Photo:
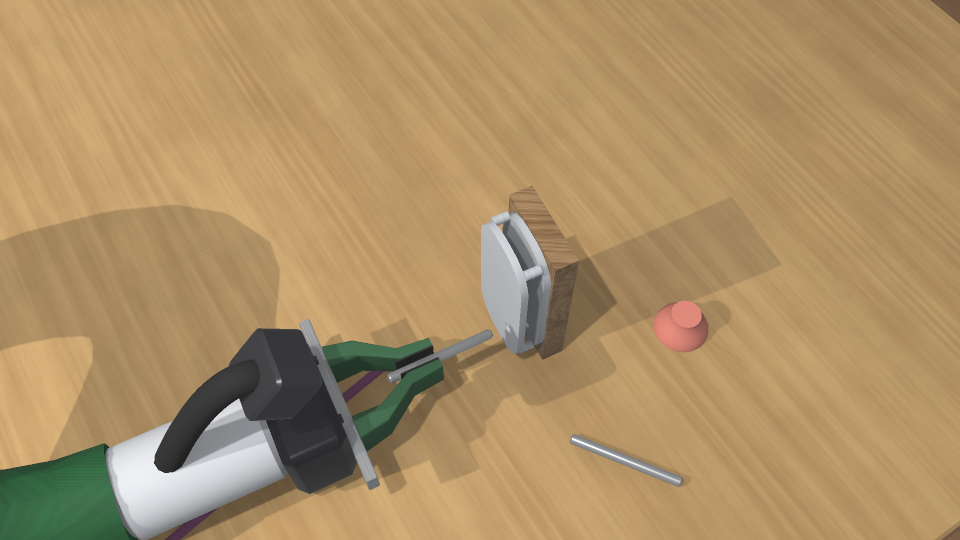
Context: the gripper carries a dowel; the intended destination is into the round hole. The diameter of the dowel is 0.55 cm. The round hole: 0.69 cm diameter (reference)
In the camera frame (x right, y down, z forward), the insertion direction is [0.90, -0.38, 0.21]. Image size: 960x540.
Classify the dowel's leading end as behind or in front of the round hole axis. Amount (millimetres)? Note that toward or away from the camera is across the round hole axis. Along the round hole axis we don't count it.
Can't tell exactly from this view: probably between 4 mm in front and 7 mm behind. I'd look again from closer, or from another side.

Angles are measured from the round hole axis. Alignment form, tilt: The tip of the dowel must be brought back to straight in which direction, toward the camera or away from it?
The tip must be brought back 10° toward the camera.

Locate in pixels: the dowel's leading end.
[490, 333]

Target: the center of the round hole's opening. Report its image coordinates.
[508, 328]

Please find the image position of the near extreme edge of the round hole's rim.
[509, 327]

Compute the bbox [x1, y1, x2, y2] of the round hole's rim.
[505, 322, 510, 334]

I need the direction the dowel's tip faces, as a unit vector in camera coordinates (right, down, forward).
[0.86, -0.36, 0.37]

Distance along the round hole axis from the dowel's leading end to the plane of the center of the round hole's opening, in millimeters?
10 mm

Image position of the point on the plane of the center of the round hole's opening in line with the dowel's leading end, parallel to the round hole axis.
[507, 326]

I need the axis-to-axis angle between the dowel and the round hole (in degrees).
10°

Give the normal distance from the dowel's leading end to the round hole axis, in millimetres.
1 mm
